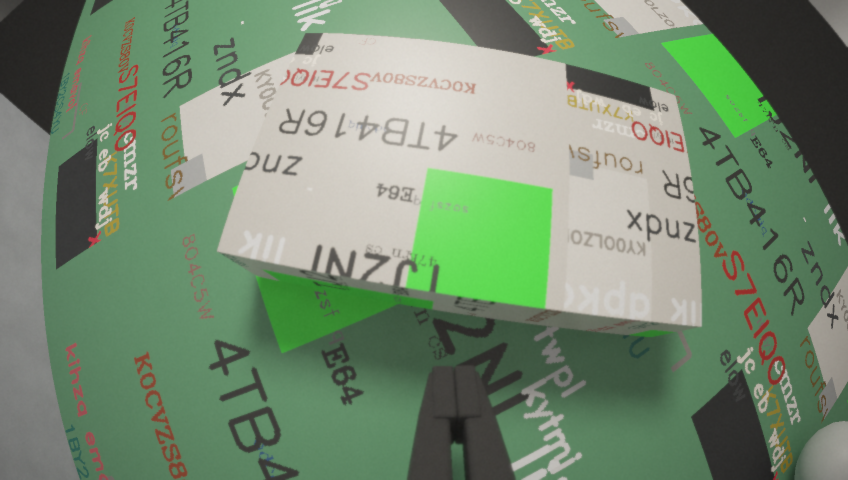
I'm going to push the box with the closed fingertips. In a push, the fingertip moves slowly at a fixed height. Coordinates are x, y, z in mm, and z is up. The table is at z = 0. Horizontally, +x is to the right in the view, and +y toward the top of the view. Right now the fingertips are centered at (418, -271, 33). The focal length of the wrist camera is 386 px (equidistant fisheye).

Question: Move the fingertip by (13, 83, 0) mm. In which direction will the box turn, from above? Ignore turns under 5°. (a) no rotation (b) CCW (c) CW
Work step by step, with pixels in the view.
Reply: The push goes from (452, 381) to (482, 161).
In the view, it goes mostly up.
The center of mass is at (481, 174). Projected to the push's height, it's at (486, 158).
The push's line passes through the center of mass.
Pushing up, through the center of mass, slides it with almost no turn.
Answer: a
